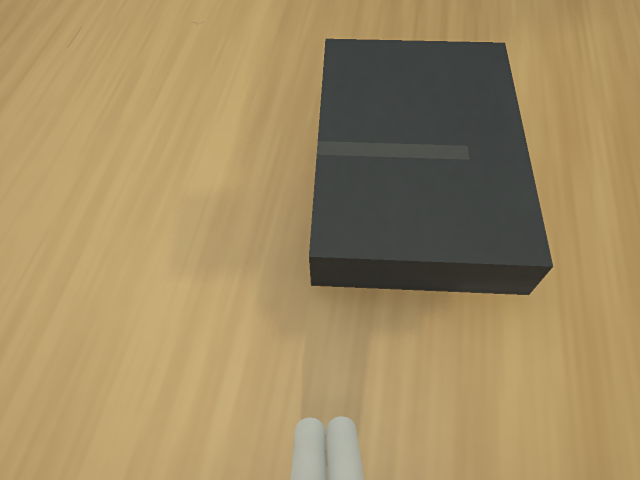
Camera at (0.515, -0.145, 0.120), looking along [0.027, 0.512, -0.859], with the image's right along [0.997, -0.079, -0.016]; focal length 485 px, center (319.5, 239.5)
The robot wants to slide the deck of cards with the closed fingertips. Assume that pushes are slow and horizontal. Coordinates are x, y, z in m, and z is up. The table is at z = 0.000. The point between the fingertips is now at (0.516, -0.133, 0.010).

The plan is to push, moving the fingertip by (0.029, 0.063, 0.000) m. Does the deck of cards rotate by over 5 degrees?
No.
